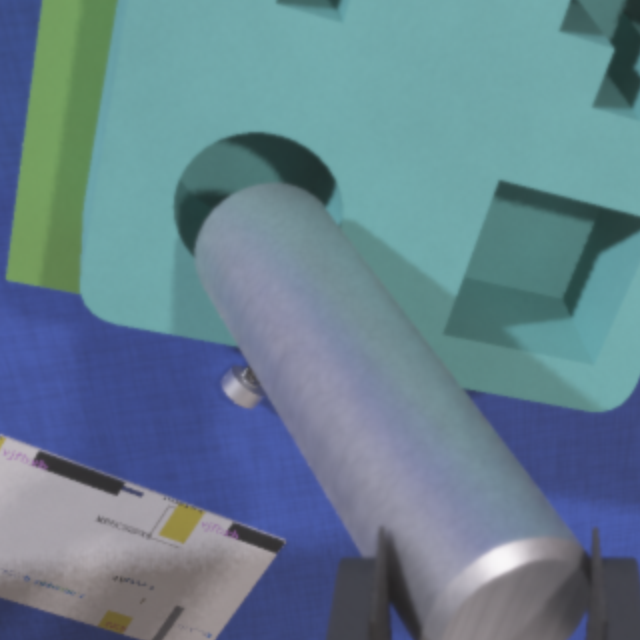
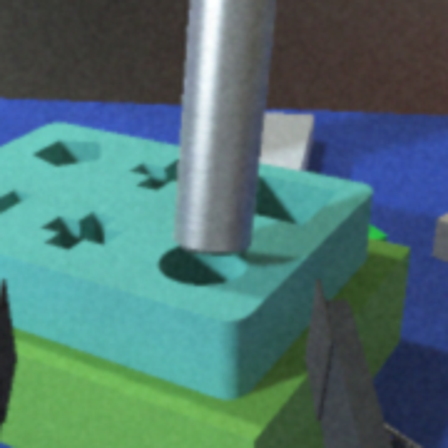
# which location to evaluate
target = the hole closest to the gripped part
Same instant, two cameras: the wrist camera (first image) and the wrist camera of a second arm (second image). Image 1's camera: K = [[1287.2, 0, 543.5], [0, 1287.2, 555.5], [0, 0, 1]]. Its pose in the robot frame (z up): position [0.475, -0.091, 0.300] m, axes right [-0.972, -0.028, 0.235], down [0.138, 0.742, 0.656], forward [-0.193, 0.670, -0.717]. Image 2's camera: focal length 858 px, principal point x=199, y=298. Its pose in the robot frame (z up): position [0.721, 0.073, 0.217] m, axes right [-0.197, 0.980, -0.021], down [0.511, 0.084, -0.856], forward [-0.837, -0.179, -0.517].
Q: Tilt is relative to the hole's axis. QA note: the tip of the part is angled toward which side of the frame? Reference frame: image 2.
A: Left
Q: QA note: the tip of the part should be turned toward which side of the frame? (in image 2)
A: Right
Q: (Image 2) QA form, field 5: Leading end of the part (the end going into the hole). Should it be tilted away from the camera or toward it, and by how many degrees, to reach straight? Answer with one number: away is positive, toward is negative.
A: 13°
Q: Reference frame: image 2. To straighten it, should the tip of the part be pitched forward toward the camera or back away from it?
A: The tip should be pitched back away from the camera.
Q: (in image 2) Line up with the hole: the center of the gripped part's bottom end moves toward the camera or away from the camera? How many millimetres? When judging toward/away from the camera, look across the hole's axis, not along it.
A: 0.9 mm away
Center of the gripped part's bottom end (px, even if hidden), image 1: x=262, y=245
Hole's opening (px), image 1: x=259, y=212
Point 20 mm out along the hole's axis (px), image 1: x=268, y=266
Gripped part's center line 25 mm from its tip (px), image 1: x=311, y=317
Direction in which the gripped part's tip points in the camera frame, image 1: [-0.47, -0.64, 0.61]
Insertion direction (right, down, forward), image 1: [-0.24, -0.66, 0.72]
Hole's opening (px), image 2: x=203, y=263
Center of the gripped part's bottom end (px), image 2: x=211, y=247
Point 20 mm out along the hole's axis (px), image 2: x=201, y=209
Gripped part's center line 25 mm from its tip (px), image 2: x=218, y=172
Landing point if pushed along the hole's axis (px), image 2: x=212, y=264
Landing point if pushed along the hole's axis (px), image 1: x=260, y=228
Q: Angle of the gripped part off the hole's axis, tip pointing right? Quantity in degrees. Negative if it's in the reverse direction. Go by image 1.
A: -14
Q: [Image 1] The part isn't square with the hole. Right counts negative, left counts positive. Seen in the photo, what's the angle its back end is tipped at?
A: -14°
